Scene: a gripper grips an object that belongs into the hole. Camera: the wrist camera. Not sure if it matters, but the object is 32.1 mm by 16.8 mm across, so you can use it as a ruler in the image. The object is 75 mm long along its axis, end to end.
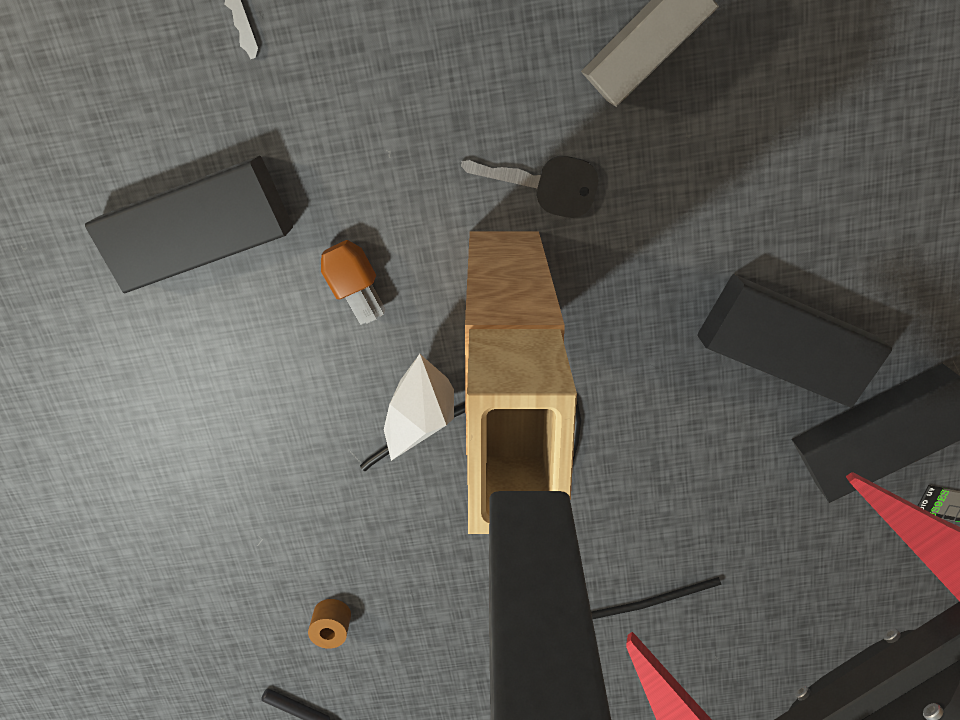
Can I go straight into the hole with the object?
Yes. It's lined up and straight, so push it straight in.
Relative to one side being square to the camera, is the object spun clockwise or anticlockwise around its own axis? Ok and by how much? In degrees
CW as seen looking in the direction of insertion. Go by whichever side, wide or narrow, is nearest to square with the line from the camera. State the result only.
clockwise, 6°
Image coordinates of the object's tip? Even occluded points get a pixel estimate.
(527, 553)
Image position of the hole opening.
(520, 467)
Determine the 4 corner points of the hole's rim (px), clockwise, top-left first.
(486, 411), (556, 411), (551, 520), (486, 520)
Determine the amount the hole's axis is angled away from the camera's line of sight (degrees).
32°
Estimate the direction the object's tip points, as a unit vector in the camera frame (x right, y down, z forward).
[0.00, -0.41, 0.91]
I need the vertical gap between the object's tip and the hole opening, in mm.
34.7 mm
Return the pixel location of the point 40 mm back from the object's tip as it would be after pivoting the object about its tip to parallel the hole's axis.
(541, 704)
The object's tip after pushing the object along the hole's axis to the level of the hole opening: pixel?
(520, 467)
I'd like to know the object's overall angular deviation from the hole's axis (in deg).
0°
